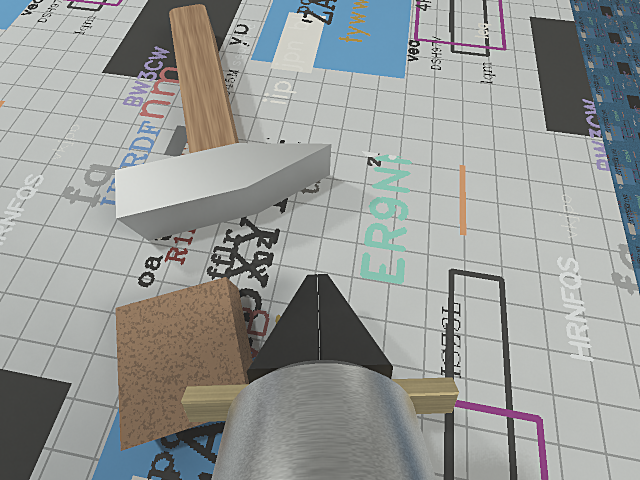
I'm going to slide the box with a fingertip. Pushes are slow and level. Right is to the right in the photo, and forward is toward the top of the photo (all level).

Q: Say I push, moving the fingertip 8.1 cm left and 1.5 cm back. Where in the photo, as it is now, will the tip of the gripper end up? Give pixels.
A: [156, 306]

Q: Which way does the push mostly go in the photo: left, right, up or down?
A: left

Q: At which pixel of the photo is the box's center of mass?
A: [189, 355]

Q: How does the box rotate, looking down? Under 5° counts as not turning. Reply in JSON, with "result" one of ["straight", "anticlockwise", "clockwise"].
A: {"result": "anticlockwise"}
